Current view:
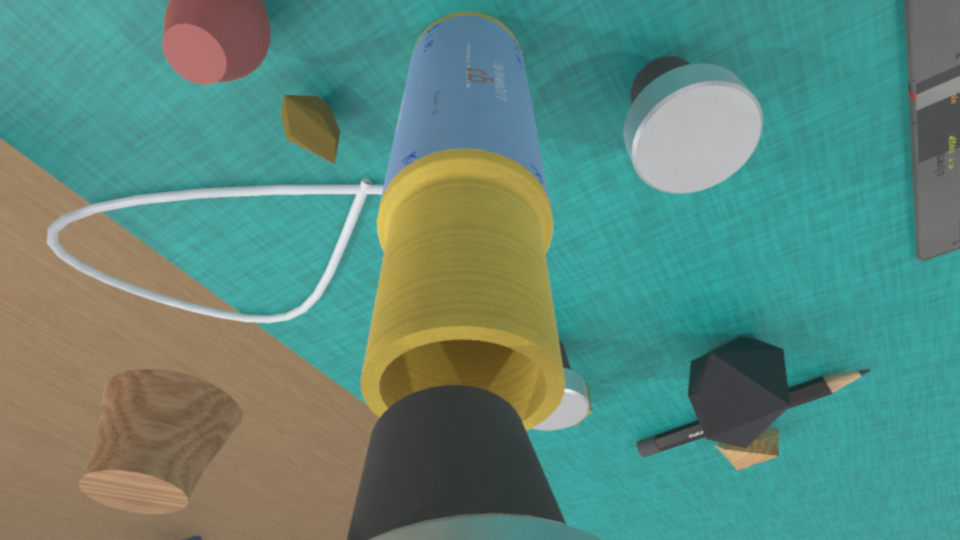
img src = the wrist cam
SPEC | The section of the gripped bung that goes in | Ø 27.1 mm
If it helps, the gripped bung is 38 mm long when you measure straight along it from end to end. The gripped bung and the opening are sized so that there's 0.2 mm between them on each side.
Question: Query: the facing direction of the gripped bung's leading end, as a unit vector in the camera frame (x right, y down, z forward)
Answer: [-0.11, -0.49, 0.87]

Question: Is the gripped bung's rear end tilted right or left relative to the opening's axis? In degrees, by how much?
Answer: Right, 6°

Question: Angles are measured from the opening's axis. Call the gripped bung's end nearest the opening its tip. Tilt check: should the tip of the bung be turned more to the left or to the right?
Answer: right

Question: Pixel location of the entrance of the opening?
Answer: (463, 392)

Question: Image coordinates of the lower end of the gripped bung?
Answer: (448, 443)

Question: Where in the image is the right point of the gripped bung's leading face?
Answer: (524, 439)

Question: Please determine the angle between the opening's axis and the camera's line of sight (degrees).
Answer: 57°

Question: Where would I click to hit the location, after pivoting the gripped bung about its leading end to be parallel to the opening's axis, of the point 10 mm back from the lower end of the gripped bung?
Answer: (445, 514)

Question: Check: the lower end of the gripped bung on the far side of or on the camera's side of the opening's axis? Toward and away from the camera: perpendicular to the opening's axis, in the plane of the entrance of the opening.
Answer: Camera's side

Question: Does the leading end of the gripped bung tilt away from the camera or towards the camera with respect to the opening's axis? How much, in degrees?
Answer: Away, 14°

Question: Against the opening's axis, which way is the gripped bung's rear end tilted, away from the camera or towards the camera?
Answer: Towards

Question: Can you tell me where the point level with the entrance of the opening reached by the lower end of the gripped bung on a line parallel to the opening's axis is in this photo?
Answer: (450, 381)

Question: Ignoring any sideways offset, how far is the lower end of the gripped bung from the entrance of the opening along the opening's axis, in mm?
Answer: 10.8 mm

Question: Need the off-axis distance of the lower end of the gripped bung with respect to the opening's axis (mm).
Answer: 3.6 mm
